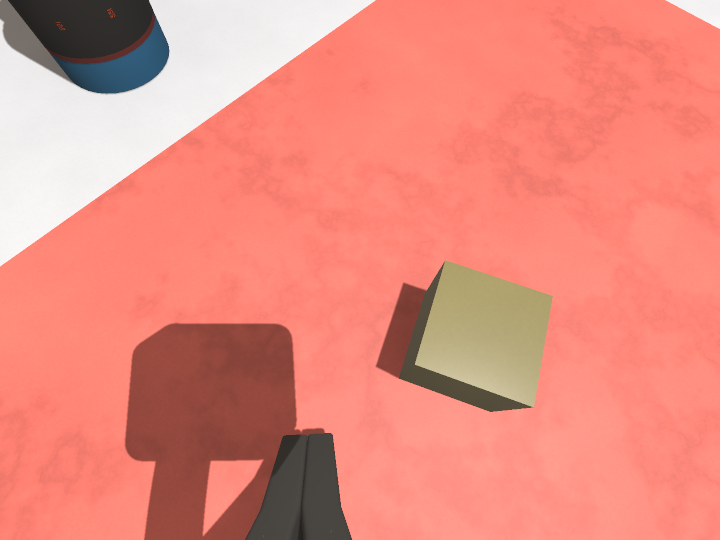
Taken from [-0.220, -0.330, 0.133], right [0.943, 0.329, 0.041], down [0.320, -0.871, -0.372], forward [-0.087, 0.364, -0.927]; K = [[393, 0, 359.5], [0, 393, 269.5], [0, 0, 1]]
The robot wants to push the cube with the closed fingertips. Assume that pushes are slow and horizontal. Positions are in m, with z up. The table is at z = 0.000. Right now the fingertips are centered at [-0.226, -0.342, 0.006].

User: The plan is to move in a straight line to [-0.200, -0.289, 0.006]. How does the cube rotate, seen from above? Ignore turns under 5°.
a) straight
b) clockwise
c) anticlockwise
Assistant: b
